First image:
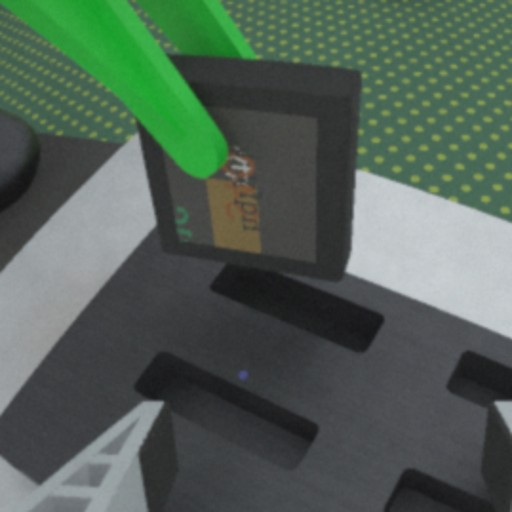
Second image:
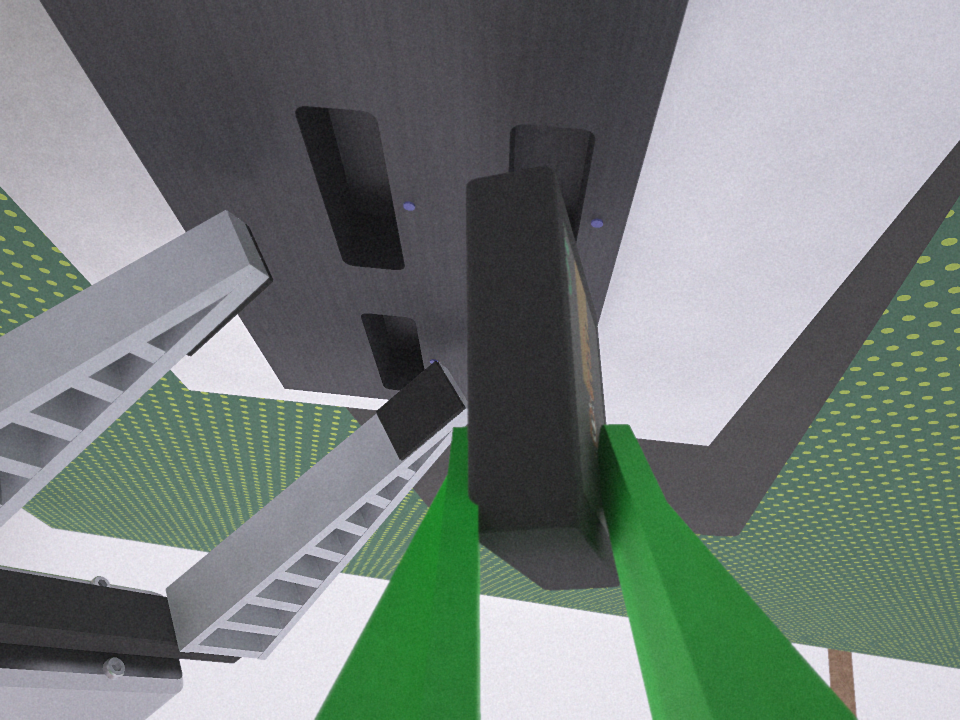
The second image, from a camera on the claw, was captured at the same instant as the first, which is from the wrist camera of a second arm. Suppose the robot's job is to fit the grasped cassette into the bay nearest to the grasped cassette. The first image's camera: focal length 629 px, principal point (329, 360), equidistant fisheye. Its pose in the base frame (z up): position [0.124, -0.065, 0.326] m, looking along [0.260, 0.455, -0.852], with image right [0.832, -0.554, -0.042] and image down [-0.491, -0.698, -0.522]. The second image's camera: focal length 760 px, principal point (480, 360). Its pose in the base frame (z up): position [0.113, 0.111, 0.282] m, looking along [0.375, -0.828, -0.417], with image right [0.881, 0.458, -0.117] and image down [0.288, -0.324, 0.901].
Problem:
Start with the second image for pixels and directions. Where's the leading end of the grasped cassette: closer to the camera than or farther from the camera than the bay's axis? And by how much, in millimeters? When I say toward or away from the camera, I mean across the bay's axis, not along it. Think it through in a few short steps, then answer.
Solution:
The second image: leading end at (540, 260), bay at (543, 217)
The first image: leading end at (255, 250), bay at (294, 301)
Let g be the gap along the axis, d the offset away from the second image's camera, and s the offset to the right in the second image
s ≈ 0.2 mm
In the second image it looks 6.3 mm out along the axis: 0.81 g + 0.58 d = 6.3
In the first image it looks 12.9 mm out along the axis: 0.61 g - 0.47 d + 0.64 s = 12.9
Solving: g = 14.1 mm, d = -8.9 mm
Answer: 8.9 mm closer
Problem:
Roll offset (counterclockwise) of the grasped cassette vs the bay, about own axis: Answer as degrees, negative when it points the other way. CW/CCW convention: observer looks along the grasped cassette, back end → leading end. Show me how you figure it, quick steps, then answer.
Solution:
Across its leading end, its midline runs from (502, 265) to (579, 253)
Matched to the bay, that would run from (501, 260) to (579, 259)
So it's rolled about 15° counterclockwise
Answer: 15
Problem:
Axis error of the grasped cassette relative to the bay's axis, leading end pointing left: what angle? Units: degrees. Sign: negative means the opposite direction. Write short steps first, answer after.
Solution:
Leading end at (540, 260)
30 mm back along its center line: (551, 451)
If it were straight, that would be at (521, 449)
The difference has a component of 29.6 px right
At about 7.5 px/mm, that's 29.6 / 7.5 = 3.9 mm
Its back end leans asin(3.9 / 30) = 7° that way, so its leading end points left
Answer: 7
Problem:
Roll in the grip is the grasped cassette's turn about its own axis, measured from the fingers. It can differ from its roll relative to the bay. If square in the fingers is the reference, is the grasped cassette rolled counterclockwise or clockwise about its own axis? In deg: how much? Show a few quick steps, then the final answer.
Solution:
Across its leading end, its midline runs from (502, 265) to (579, 253)
Square in the fingers, that would run from (501, 260) to (579, 259)
So it's rolled about 15° counterclockwise
Answer: 15° counterclockwise
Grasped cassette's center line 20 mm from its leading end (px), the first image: (249, 179)
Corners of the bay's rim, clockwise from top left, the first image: (233, 254), (387, 316), (364, 356), (206, 289)
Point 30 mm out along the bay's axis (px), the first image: (281, 213)
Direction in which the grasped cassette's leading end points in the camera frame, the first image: [-0.02, 0.62, 0.79]
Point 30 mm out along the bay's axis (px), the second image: (527, 379)
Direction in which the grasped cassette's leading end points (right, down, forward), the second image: [-0.01, -0.91, 0.42]
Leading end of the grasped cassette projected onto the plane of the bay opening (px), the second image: (548, 184)
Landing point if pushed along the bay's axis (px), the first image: (263, 288)
